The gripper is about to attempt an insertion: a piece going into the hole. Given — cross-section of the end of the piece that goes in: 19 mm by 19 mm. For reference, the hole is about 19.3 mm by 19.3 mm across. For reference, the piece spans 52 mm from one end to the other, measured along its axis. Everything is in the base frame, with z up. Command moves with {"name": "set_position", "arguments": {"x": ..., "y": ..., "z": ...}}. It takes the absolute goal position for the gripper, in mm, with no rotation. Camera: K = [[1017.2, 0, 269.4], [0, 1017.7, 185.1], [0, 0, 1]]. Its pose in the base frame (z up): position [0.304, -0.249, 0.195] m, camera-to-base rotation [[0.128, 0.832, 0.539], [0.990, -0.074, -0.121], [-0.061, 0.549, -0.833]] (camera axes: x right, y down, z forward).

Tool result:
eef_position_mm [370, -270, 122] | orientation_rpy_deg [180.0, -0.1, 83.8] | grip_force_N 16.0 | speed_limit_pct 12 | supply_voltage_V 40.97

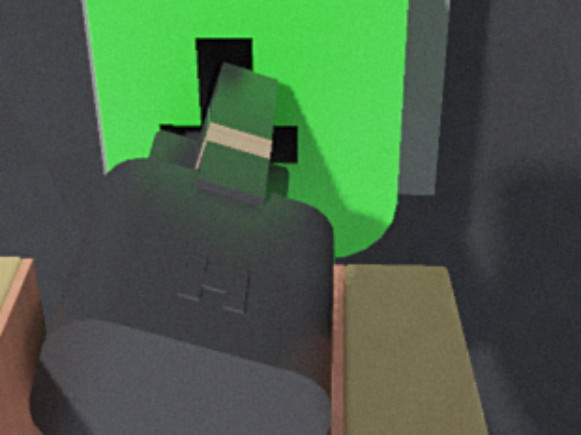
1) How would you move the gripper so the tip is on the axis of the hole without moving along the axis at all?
{"name": "set_position", "arguments": {"x": 368, "y": -271, "z": 122}}
